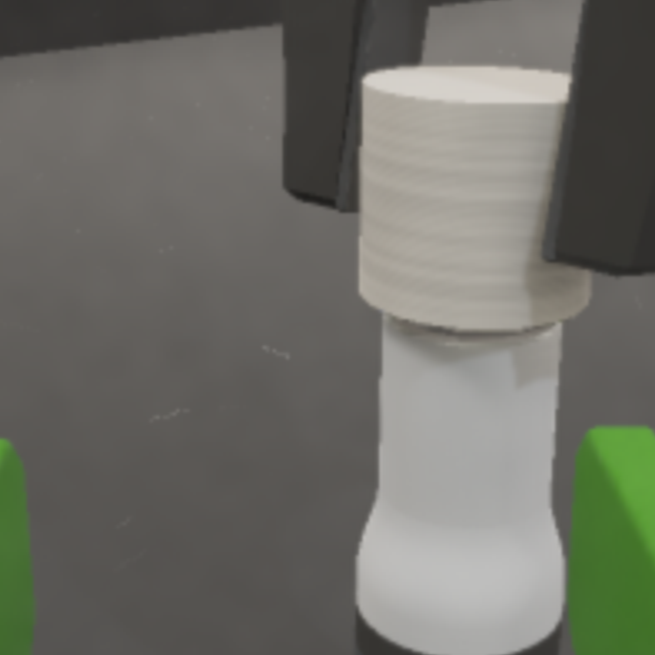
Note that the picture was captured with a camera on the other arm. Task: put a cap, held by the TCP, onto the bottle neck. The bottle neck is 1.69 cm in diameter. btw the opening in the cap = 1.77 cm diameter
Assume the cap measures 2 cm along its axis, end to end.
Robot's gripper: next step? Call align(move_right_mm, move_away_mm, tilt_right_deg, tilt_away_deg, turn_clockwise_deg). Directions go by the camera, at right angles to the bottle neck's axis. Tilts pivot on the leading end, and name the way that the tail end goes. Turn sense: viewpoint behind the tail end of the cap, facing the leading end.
align(0.0, 0.0, 0, 0, 0)
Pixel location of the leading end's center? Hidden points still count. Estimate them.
(473, 292)
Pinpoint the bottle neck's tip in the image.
(472, 312)
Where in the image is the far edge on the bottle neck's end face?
(473, 284)
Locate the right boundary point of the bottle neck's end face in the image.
(562, 316)
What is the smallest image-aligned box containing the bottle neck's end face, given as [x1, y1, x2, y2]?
[383, 284, 561, 344]
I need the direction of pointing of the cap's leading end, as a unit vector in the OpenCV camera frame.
[-0.03, 0.96, 0.29]
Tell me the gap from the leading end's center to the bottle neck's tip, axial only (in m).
0.0019 m
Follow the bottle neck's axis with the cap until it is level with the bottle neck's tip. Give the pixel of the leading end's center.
(472, 312)
